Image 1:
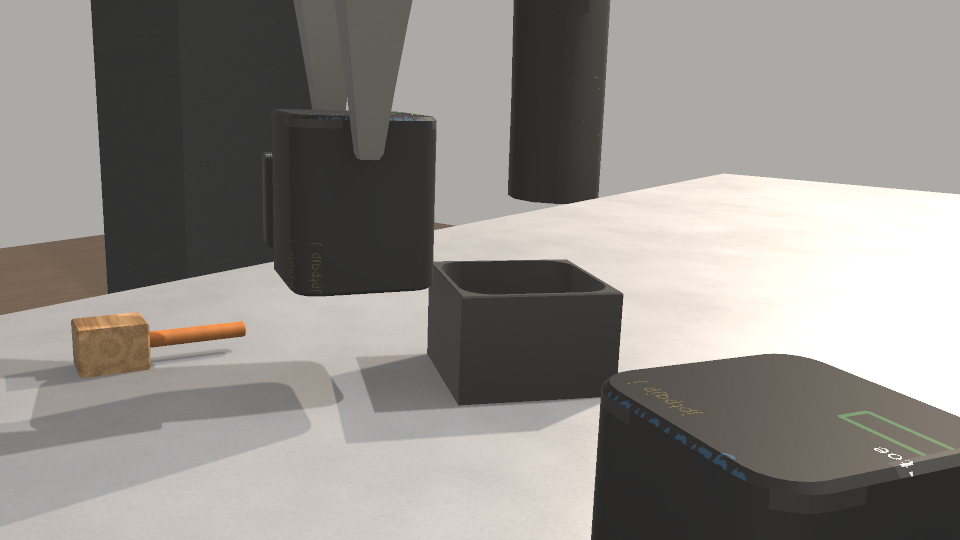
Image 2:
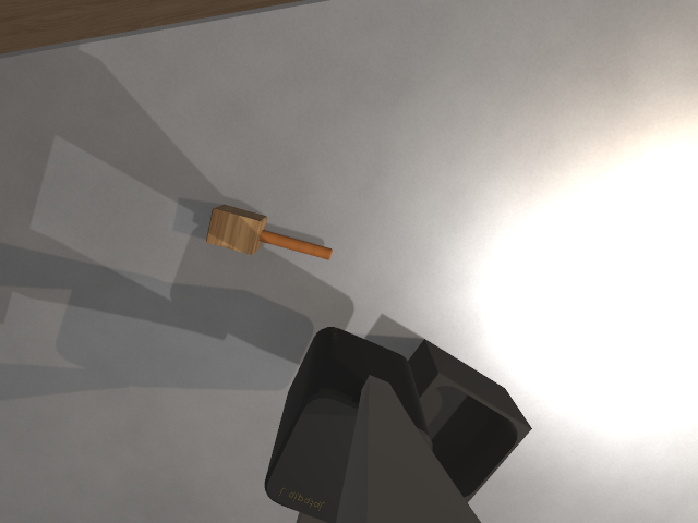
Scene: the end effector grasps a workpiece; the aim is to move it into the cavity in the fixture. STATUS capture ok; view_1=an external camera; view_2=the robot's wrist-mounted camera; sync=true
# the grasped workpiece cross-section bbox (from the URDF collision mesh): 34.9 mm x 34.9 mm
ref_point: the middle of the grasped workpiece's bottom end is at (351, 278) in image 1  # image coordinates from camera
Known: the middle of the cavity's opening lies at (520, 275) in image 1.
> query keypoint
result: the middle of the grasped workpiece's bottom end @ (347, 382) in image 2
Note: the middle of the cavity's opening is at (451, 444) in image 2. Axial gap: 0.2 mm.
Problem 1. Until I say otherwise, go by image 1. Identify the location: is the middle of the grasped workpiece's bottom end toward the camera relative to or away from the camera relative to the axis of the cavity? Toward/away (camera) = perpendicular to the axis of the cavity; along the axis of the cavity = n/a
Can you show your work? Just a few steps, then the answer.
Image 1: leading end at (351, 278), cavity at (520, 275)
Image 2: leading end at (347, 382), cavity at (451, 444)
Let g be the gap along the axis, d the offset away from image 1's camera, and s the offset to the right in image 1
s ≈ -43.5 mm
In image 1 it looks -2.6 mm out along the axis: 0.98 g + 0.22 d + 0.02 s = -2.6
In image 2 it looks -26.3 mm across the axis (right is positive): 0.9 d + 0.43 s = -26.3
Solving: g = 0.1 mm, d = -8.4 mm
Final answer: Toward

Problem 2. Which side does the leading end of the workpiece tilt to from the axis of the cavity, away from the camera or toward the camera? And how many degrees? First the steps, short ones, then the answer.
If it were straight, the workpiece would be seen about 77° from end-on
It's seen about 77° from end-on
Its tail end leans 77 - 77 = 0°
Final answer: 0°

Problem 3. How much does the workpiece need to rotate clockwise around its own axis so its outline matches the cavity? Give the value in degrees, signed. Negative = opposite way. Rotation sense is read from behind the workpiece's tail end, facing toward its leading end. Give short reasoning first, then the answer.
Across its leading end, its midline runs from (285, 281) to (414, 274)
Matched to the cavity, that would run from (284, 279) to (416, 276)
So it's rolled about 8° counterclockwise
Final answer: 8

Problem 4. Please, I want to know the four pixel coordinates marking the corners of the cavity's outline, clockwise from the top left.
(435, 262), (564, 260), (616, 291), (466, 295)

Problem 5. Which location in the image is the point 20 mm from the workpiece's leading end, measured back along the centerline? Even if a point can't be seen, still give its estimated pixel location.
(351, 199)

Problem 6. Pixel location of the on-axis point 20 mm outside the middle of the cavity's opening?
(523, 200)

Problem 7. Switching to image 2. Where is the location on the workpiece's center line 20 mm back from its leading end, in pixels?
(347, 418)

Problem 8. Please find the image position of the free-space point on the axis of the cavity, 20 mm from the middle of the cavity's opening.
(466, 487)

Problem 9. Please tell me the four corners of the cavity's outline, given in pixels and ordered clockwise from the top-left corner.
(439, 377), (527, 430), (462, 505), (376, 457)

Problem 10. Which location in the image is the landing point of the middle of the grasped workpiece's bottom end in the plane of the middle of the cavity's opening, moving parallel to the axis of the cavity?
(347, 382)

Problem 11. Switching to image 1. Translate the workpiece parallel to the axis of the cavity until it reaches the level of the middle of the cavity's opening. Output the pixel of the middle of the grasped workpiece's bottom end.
(351, 278)
